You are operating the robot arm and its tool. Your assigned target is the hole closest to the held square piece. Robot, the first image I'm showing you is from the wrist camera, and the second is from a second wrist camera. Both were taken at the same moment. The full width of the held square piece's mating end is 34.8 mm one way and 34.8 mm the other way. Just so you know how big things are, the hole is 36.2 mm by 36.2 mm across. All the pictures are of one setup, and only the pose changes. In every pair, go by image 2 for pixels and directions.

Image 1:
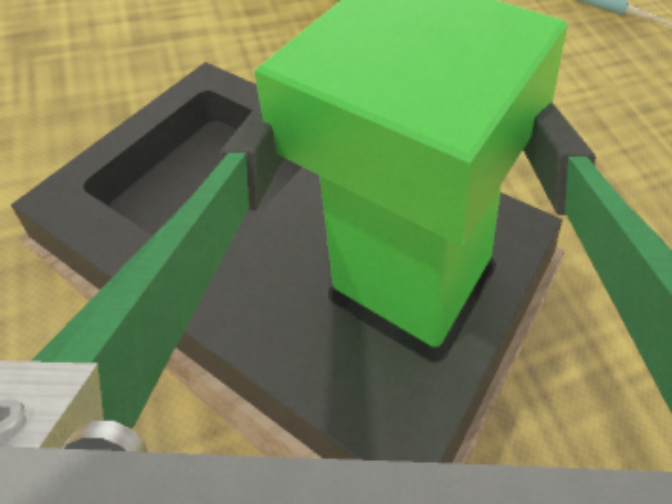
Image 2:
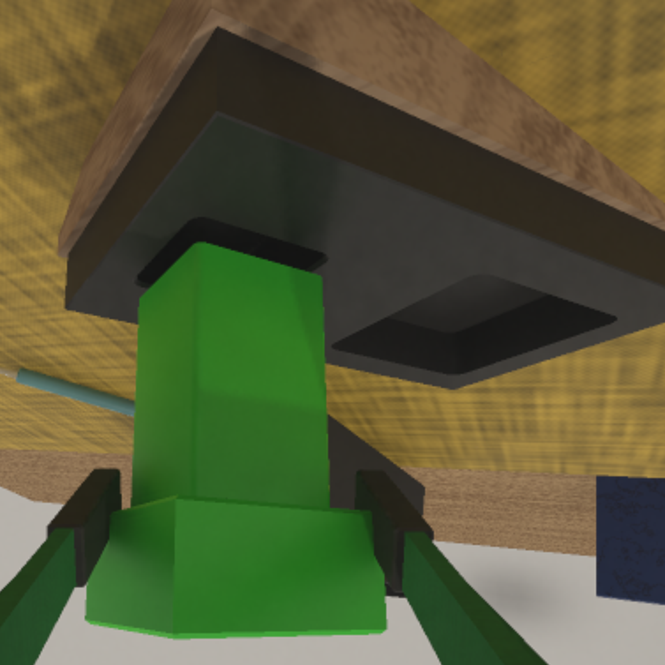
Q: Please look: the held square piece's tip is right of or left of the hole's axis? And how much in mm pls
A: 0.0 mm
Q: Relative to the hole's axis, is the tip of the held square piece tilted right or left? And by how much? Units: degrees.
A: Right, 0.1 degrees
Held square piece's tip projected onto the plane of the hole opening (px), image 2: (227, 271)

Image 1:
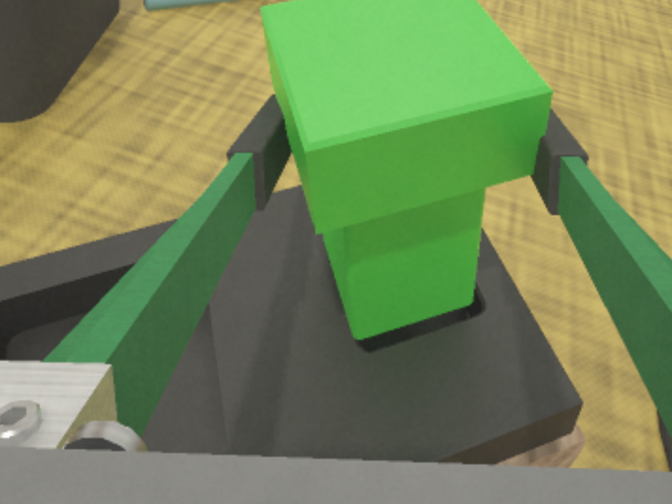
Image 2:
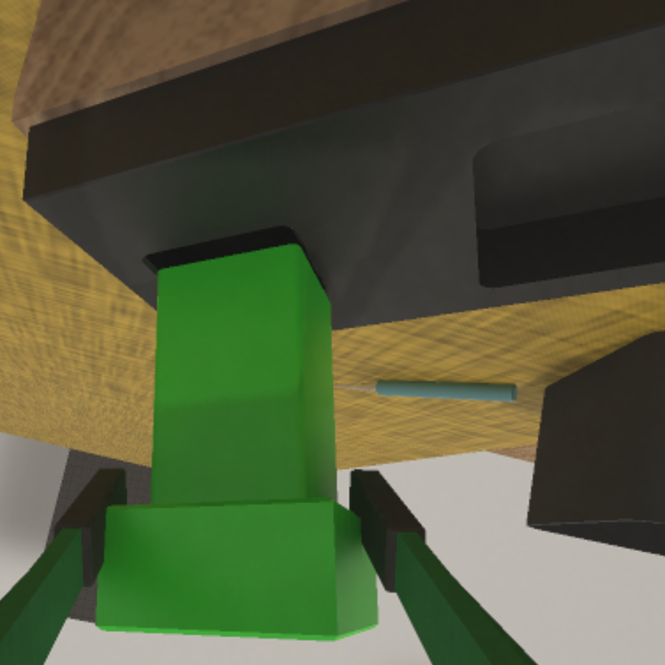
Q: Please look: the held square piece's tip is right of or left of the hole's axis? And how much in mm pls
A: Right, 2.2 mm
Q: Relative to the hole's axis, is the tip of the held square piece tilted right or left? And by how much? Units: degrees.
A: 0.0 degrees
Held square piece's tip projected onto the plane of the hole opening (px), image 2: (248, 276)

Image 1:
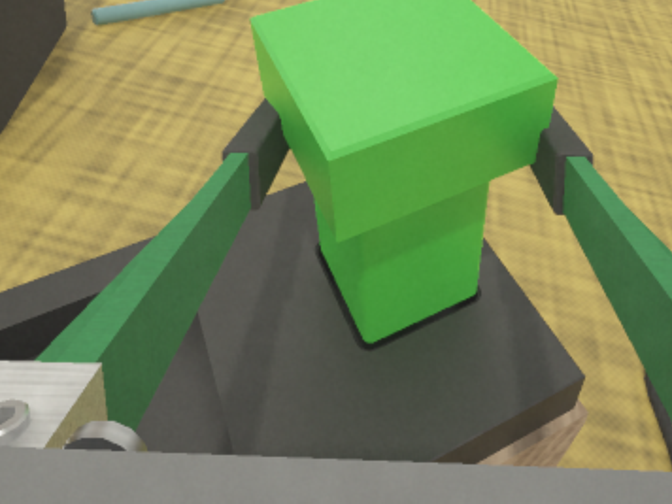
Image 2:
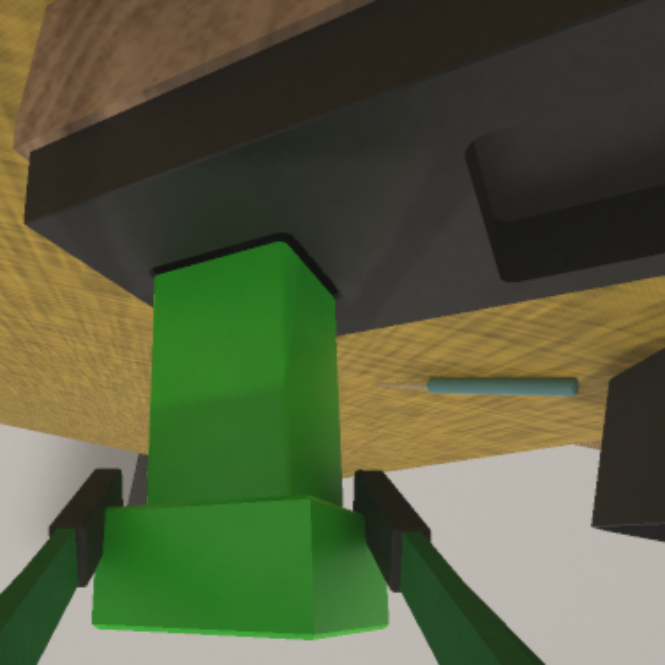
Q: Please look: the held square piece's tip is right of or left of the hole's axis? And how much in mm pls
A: Left, 0.3 mm
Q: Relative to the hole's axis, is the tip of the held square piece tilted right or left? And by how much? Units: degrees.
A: Left, 0.1 degrees
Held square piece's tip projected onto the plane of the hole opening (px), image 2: (247, 284)
